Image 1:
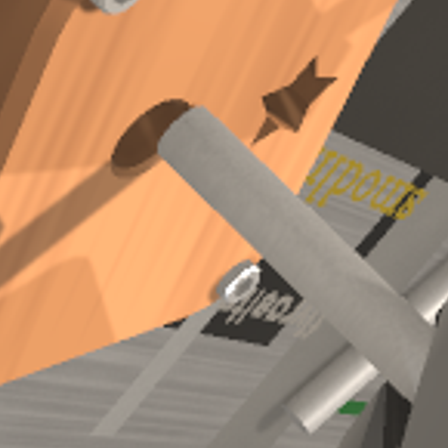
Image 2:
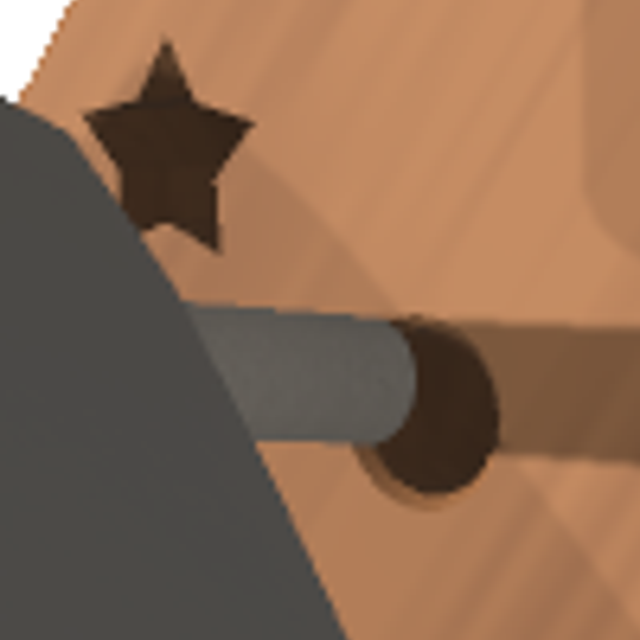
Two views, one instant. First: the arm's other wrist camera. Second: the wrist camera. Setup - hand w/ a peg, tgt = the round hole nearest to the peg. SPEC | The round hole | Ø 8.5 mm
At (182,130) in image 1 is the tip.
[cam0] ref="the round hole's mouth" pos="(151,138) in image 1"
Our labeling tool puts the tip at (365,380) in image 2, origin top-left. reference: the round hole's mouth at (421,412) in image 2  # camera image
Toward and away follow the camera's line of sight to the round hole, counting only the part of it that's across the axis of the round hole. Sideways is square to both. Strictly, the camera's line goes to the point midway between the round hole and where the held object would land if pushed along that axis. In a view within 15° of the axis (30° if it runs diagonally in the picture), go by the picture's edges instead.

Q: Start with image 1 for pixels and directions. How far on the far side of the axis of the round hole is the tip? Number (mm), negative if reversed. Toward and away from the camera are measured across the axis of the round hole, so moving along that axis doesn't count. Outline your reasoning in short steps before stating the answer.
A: Image 1: tip at (182,130), round hole at (151,138)
Image 2: tip at (365,380), round hole at (421,412)
Let g be the gap along the axis, d the offset away from image 1's camera, and s the offset downward in image 1
s ≈ -2.6 mm
In image 1 it looks 1.5 mm out along the axis: 0.88 g + 0.47 d = 1.5
In image 2 it looks -2.0 mm across the axis (down is positive): -1.0 d - 0.07 s = -2.0
Solving: g = 0.5 mm, d = 2.2 mm
Answer: 2.2
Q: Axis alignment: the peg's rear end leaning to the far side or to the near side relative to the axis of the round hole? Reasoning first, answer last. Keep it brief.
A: Tip at (182,130)
30 mm back along its center line: (398,341)
If it were straight, that would be at (389,333)
The difference has a component of 13.9 px to the far side
At about 3.57 px/mm, that's 13.9 / 3.57 = 3.9 mm
Its rear end leans asin(3.9 / 30) = 7° that way, so its tip points to the near side
Answer: far side
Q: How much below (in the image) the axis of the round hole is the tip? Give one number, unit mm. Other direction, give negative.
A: -2.6
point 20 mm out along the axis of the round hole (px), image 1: (287,273)
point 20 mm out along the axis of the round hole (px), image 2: (163,453)
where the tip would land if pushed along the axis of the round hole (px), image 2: (372,379)
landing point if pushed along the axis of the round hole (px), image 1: (178,127)
